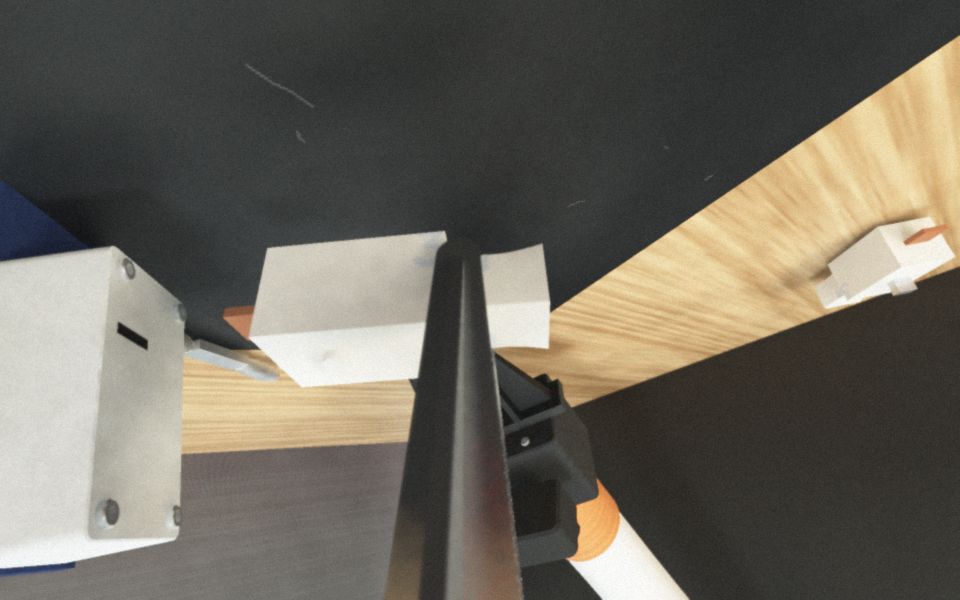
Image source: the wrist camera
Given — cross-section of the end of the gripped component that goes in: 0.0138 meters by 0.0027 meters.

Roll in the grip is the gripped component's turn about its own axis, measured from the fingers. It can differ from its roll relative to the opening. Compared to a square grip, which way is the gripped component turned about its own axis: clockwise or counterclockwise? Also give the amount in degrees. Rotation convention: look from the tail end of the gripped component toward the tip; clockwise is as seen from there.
Counterclockwise, 13°
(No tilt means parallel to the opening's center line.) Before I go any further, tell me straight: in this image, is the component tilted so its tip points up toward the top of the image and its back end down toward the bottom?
Yes
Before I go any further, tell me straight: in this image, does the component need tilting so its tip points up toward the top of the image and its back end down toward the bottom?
No
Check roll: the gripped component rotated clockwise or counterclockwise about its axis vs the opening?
Clockwise
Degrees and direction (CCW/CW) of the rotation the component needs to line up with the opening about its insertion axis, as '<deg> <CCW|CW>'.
8 CCW
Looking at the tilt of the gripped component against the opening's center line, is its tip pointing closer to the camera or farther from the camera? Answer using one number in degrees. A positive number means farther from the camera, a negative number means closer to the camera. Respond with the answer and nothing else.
11
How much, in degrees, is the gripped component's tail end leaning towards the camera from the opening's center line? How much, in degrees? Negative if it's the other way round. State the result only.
11
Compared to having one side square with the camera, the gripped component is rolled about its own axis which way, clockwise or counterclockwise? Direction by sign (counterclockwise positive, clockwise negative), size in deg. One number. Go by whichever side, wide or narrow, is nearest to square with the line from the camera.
-31
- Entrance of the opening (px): (133, 336)
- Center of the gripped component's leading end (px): (236, 325)
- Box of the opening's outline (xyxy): [116, 321, 148, 351]
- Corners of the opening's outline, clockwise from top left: (117, 321), (148, 340), (147, 351), (116, 332)
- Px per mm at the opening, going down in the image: 3.8
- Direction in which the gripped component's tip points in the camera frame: [-0.99, 0.09, 0.06]
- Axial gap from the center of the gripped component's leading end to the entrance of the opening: 25.5 mm
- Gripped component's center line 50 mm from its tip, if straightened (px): (420, 295)
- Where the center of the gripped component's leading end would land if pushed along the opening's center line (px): (136, 341)
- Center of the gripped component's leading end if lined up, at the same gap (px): (234, 320)
